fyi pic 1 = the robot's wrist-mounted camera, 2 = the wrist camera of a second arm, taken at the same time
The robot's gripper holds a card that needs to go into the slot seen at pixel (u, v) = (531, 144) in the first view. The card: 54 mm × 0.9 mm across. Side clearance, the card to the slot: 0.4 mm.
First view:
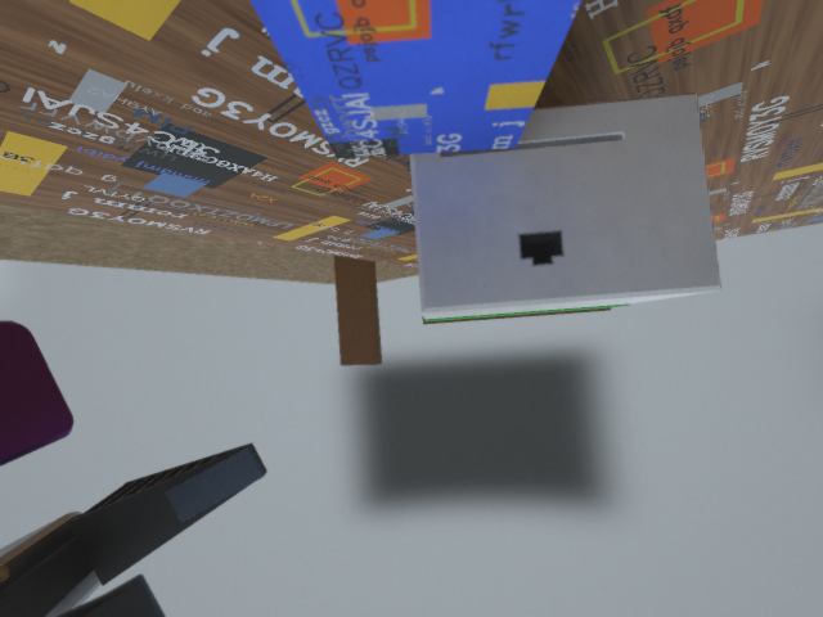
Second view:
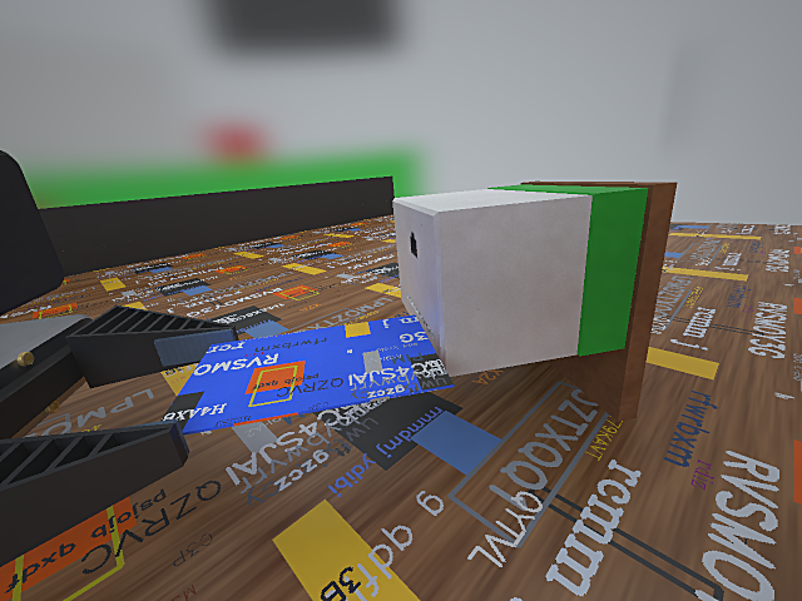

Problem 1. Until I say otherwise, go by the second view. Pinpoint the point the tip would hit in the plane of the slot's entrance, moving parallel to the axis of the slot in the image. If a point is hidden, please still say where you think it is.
(437, 343)
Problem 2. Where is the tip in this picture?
(431, 344)
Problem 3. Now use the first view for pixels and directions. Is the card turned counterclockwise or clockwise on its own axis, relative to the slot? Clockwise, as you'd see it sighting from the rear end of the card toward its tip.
clockwise
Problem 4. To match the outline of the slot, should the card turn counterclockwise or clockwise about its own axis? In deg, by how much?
counterclockwise, 2°
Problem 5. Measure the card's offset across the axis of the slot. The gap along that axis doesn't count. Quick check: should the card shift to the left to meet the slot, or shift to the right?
It should shift to the right.
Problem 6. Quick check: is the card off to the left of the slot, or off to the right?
It's off to the left.
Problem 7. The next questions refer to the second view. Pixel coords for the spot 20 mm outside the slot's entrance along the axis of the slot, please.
(375, 319)
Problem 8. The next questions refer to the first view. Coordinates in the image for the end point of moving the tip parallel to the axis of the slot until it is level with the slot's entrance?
(425, 155)
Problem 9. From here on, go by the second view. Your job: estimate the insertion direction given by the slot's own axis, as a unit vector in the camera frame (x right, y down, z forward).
[0.98, -0.14, 0.14]
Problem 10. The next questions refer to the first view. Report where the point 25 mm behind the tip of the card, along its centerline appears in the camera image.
(423, 103)
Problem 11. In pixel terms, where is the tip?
(425, 152)
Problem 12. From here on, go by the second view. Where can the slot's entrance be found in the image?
(418, 313)
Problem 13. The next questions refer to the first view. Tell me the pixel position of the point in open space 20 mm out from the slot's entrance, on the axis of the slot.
(551, 106)
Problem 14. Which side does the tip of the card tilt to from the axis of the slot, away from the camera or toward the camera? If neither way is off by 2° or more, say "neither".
neither
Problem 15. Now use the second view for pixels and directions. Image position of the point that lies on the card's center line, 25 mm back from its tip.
(364, 354)
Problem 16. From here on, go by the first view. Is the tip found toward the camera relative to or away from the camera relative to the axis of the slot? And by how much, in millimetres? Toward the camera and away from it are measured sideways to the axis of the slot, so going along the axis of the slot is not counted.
toward, 10.4 mm
